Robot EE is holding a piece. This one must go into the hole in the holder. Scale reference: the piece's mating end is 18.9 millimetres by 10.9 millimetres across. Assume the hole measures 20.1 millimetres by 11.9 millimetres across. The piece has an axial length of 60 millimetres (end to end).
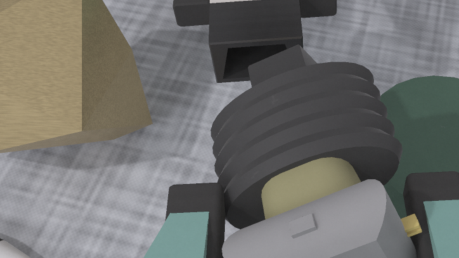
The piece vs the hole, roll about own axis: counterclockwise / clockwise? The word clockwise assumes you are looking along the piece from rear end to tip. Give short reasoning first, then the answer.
Across its tip, its midline runs from [249, 82] to [313, 55]
Matched to the hole, that would run from [246, 74] to [316, 63]
So it's rolled about 19° counterclockwise
So: Counterclockwise

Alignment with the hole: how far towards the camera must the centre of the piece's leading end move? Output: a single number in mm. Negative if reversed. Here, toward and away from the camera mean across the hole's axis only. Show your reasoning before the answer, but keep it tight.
Tip at [281, 69], hole at [258, 61]
Gap along the axis ≈ 7.5 mm
Pushed straight in, it lands at [280, 47]
Its miss has a component of 13.1 px towards the camera
Scale that way ≈ 2.64 px/mm
Offset = 13.1 / 2.64 = 5.0 mm
So: -5.0

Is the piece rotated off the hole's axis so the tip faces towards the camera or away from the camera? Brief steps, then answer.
If it were straight, the piece would be seen about 48° from end-on
It's seen about 42° from end-on
Its rear end leans 48 - 42 = 6° towards the camera, so its tip points away from the camera
So: Away

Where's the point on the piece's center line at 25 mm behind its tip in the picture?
[300, 142]

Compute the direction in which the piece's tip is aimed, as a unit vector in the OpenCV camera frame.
[-0.17, -0.67, 0.72]

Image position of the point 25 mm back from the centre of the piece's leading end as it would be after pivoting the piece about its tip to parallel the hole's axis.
[287, 152]
